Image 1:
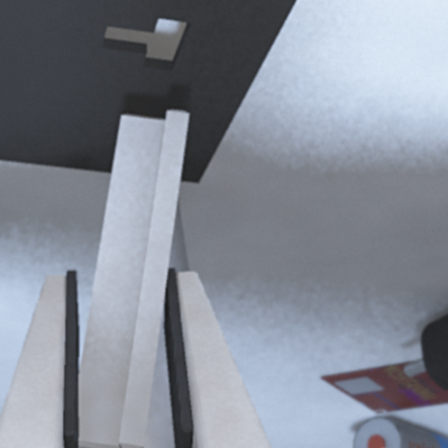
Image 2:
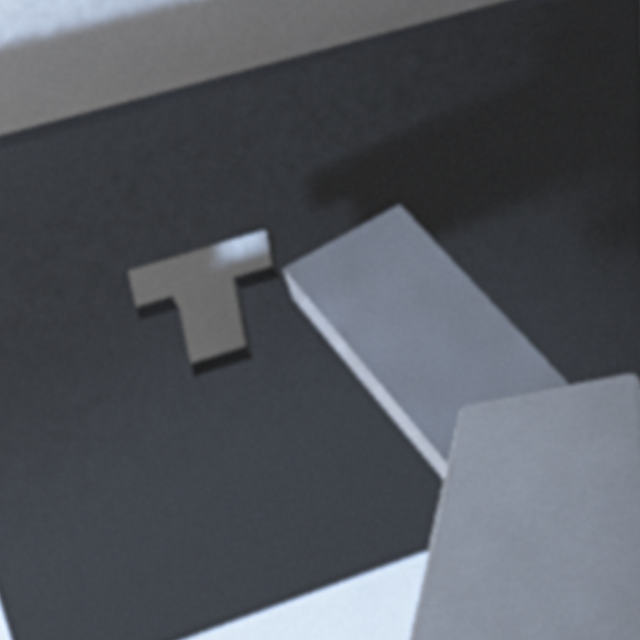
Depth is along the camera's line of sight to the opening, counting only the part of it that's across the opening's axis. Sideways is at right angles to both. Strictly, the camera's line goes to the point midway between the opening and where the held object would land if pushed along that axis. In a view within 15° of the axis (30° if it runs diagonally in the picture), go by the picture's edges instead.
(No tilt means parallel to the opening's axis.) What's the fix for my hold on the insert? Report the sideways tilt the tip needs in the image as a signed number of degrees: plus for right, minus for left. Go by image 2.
4°
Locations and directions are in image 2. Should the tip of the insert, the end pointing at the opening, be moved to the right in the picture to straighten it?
Yes
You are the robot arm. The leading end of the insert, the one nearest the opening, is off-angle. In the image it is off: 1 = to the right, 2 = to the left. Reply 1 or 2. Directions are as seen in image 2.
2
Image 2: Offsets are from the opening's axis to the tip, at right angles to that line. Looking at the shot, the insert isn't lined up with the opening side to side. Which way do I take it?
Left
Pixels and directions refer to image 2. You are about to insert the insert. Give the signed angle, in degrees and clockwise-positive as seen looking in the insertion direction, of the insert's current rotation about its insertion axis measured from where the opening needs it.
-10°
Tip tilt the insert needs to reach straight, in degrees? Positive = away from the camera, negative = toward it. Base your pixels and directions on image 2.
+8°
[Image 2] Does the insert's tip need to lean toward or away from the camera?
It needs to lean away from the camera.
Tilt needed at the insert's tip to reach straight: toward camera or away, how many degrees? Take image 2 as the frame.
Away, 8°
